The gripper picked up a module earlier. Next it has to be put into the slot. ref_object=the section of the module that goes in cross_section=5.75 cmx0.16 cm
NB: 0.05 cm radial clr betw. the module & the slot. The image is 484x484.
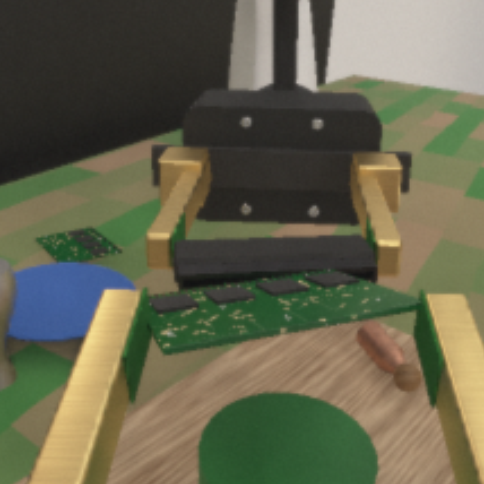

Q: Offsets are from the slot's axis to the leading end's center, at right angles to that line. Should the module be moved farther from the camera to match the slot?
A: Yes
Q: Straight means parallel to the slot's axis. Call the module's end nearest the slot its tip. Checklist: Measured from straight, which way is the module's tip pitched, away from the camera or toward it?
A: The tip is pitched 14° away from the camera.
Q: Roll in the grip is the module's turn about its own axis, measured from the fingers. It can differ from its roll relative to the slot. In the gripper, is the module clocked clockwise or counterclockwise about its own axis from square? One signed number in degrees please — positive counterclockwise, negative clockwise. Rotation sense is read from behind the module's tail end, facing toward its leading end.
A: 5
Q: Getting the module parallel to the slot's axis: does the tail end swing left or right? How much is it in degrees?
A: 15 deg left
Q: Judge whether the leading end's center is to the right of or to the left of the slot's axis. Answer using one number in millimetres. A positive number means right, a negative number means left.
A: -13
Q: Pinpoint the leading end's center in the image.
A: [236, 285]
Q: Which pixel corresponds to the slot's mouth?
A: [280, 279]
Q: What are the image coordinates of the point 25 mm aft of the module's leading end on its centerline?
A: [265, 302]
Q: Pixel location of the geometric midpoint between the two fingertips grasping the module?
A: [283, 311]
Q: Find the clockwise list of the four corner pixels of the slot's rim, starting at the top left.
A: [183, 279], [372, 271], [372, 279], [183, 287]
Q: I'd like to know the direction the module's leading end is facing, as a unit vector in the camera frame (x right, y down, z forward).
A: [-0.34, -0.03, 0.94]
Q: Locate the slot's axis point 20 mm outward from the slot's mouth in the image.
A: [290, 312]
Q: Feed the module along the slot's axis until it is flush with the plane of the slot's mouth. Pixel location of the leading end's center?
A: [233, 264]
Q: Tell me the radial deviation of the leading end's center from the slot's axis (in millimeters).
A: 15
